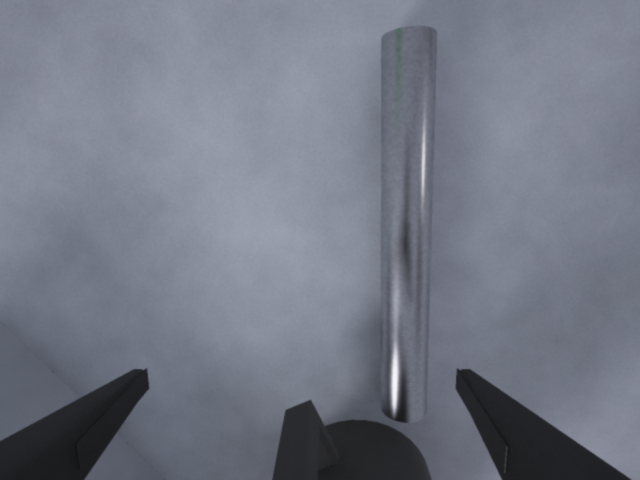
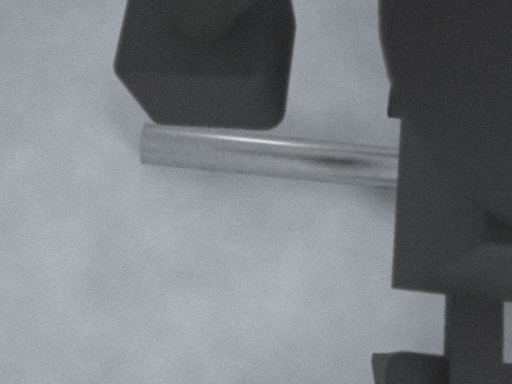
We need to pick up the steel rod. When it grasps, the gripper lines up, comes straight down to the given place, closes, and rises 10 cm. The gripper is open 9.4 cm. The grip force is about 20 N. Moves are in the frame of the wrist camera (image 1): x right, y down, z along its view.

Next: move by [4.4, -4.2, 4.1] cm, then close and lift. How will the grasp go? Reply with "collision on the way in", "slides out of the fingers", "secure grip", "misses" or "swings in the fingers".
secure grip

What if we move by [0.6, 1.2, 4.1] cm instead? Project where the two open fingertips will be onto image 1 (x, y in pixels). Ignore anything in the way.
[208, 370] and [432, 370]

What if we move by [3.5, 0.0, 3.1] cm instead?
[274, 348] and [517, 348]

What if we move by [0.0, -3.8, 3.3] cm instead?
[187, 250] and [424, 248]

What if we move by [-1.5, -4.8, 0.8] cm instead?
[115, 224] and [400, 221]
